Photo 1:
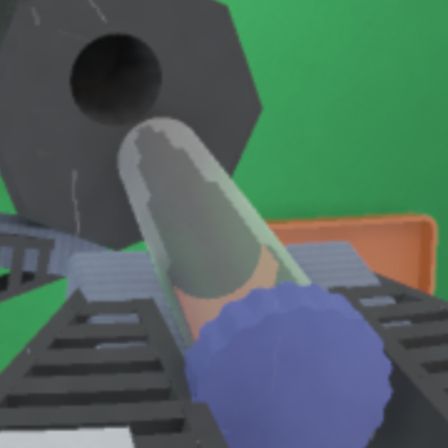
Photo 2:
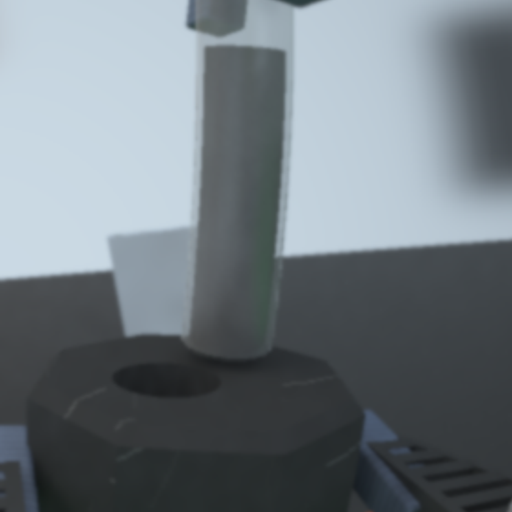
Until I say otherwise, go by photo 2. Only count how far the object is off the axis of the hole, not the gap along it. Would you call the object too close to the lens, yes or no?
No

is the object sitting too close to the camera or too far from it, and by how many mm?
too far from the camera, 14 mm

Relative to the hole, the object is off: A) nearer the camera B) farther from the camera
B

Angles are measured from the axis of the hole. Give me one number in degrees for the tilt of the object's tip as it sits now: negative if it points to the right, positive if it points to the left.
+2°

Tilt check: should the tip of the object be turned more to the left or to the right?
right

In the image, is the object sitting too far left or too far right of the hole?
Right

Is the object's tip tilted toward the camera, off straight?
No.
